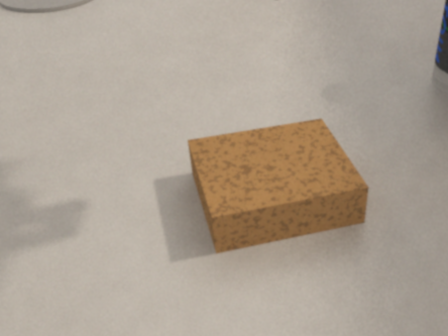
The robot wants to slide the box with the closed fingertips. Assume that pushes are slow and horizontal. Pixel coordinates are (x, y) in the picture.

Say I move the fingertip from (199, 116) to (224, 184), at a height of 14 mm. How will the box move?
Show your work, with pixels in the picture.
In the picture, it goes mostly down.
The center of mass is at (273, 180).
The push's line passes left of the center of mass.
Pushing down, left of the center of mass, turns it counterclockwise.
Answer: It slides, and turns counterclockwise by about 40° (seen from above).
